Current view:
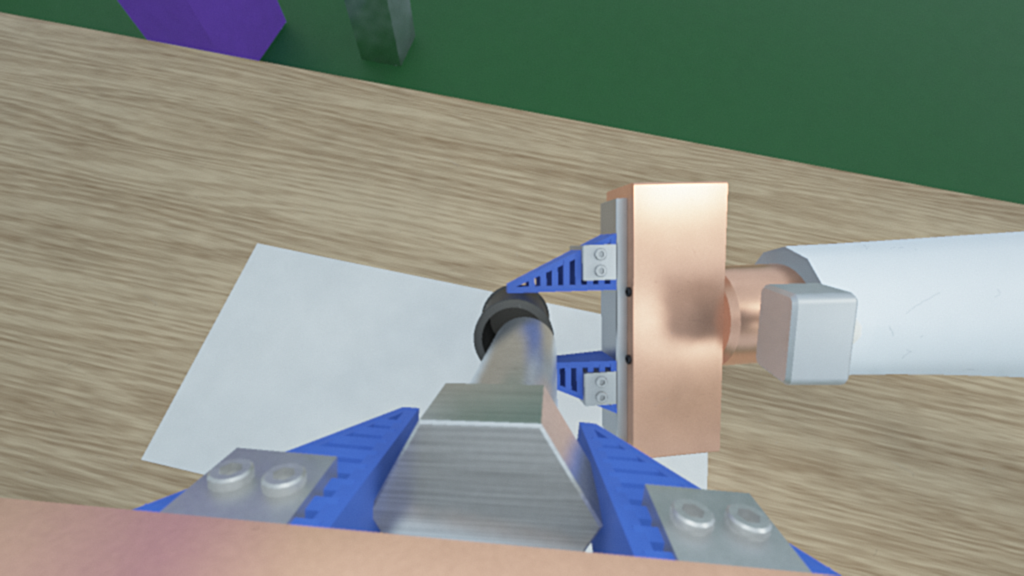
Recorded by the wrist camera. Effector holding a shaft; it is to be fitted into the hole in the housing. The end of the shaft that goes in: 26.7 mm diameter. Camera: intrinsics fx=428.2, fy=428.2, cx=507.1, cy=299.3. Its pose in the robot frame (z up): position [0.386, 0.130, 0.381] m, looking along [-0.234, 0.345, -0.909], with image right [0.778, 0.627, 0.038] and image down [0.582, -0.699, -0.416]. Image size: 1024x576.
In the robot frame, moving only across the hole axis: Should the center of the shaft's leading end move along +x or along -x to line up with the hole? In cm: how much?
0.50 cm -x
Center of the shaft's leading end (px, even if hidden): (525, 346)
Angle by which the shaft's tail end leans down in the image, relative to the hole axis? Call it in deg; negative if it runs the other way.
2
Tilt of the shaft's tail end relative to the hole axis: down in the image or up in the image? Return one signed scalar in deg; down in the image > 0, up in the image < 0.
2
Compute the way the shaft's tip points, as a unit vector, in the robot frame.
[-0.24, 0.52, -0.82]
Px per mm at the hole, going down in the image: 2.2
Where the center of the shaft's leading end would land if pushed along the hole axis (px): (525, 343)
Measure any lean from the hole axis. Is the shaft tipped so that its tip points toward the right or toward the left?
Its tip points toward the right.
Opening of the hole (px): (513, 339)
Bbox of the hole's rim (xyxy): [481, 307, 545, 370]
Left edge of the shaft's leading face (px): (499, 345)
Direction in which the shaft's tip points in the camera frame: [0.11, -0.16, 0.98]
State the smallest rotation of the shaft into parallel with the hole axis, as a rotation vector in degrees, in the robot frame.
[-4, 2, 2]
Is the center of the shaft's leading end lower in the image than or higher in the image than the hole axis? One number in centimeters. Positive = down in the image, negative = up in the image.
0.18
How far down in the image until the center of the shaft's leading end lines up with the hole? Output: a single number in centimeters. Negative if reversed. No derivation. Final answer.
-0.18
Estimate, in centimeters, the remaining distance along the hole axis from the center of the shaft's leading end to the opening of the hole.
Hard to tell from nearly end-on: about 0.00 to 1.90 cm. A side view would help.
